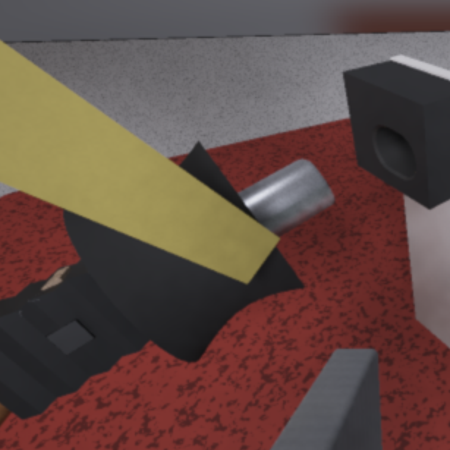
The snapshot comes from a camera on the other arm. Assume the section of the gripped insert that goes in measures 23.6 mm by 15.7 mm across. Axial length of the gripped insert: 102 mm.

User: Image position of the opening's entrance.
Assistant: [393, 152]
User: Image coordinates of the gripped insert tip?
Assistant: [318, 180]
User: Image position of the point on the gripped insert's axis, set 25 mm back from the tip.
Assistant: [243, 223]
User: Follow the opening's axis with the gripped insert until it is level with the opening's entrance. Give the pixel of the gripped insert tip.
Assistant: [399, 148]
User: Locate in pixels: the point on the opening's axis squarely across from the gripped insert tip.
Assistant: [313, 183]
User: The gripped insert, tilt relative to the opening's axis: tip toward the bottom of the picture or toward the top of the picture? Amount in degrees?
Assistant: 9° up
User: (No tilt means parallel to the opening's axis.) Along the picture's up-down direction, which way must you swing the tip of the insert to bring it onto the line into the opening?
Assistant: Downward
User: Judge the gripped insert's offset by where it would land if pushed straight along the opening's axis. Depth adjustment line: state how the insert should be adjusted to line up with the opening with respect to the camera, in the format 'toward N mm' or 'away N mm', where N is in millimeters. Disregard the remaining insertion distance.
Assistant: away 5.0 mm
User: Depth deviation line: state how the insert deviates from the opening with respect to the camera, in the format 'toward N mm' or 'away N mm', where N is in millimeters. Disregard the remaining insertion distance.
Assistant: toward 5.0 mm
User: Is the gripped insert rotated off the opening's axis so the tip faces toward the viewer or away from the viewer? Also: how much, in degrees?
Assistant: 11° toward
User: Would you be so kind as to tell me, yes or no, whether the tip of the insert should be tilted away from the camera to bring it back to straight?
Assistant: Yes
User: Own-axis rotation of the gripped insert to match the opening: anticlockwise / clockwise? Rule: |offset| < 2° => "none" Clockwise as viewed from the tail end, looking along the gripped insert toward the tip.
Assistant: clockwise
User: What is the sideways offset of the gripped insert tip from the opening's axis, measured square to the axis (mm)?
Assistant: 5.0
